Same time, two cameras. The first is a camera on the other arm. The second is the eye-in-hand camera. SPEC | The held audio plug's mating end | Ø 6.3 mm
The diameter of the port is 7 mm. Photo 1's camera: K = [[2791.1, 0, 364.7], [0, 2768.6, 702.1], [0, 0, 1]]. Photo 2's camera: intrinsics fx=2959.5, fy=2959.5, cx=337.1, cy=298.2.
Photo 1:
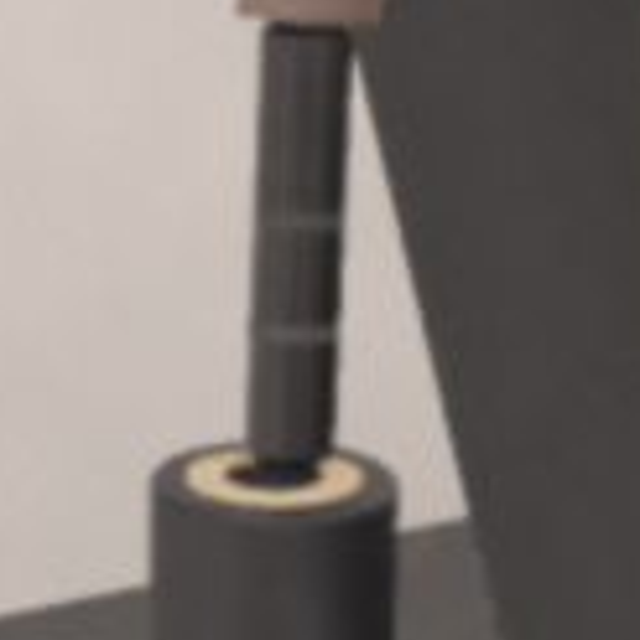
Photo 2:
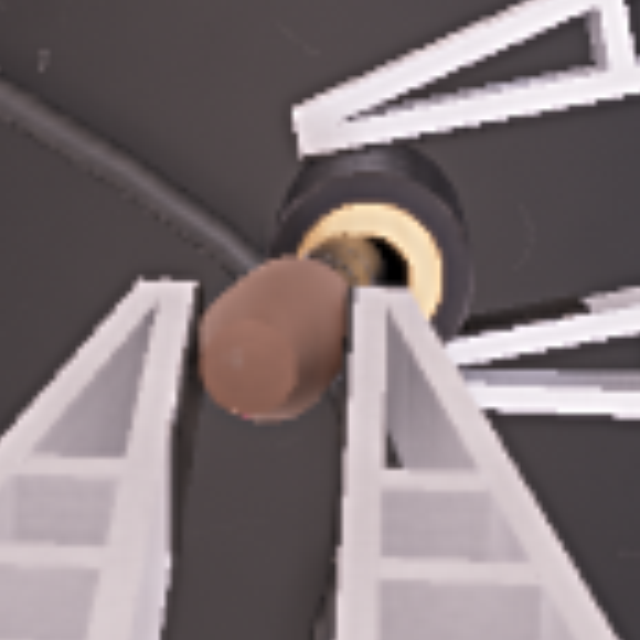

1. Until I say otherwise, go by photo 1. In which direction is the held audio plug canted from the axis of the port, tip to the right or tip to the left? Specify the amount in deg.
1° left
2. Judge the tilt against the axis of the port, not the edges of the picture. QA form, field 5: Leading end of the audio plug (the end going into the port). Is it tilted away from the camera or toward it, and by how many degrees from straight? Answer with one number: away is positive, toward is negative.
-6°
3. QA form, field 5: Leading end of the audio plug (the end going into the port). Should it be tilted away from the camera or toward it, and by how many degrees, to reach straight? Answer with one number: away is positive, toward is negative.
6°
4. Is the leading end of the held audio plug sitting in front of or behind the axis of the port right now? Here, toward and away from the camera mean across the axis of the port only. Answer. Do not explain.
Behind
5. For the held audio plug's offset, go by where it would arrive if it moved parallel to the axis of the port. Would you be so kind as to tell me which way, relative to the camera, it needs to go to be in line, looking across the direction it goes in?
Toward the camera
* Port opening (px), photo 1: (274, 476)
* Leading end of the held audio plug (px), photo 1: (288, 463)
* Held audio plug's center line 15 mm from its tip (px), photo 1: (298, 246)
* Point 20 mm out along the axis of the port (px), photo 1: (278, 187)
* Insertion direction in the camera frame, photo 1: [-0.03, 0.92, 0.39]
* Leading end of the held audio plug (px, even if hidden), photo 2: (346, 270)
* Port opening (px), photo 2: (368, 277)
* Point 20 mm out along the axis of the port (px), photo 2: (366, 311)
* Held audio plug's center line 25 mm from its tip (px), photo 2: (303, 313)
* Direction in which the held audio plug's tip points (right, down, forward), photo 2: [0.13, -0.13, 0.98]
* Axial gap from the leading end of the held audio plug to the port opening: 0.4 mm
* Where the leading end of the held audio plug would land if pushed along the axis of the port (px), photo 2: (346, 269)
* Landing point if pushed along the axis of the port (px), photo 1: (288, 469)
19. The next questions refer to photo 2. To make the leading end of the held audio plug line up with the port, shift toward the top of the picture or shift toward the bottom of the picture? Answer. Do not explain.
Down
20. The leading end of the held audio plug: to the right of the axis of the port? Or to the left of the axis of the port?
Left
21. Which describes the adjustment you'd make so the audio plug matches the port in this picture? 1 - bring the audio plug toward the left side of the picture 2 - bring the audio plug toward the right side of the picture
2
